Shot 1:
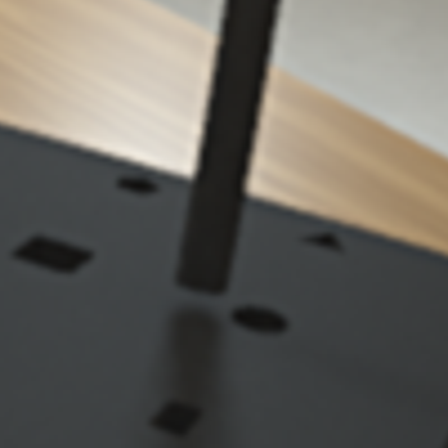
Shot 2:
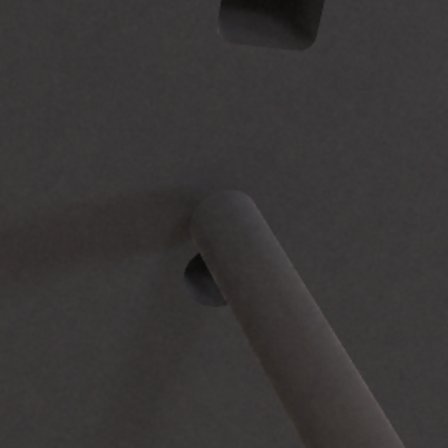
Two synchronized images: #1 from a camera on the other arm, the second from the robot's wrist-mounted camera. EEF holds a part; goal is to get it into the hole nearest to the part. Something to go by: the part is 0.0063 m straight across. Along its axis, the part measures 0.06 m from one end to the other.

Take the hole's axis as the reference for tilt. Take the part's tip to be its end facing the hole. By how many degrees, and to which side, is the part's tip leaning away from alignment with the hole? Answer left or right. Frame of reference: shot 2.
9 degrees, left

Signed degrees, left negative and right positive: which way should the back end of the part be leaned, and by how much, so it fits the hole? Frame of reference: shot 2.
-9°

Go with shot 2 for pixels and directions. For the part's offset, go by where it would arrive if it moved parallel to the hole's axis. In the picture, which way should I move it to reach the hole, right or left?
left

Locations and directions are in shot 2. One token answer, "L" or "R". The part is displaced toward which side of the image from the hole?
R

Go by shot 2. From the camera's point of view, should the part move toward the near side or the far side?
Toward the far side.

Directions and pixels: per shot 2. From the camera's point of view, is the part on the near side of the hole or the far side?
The near side.

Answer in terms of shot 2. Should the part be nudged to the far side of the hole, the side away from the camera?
Yes
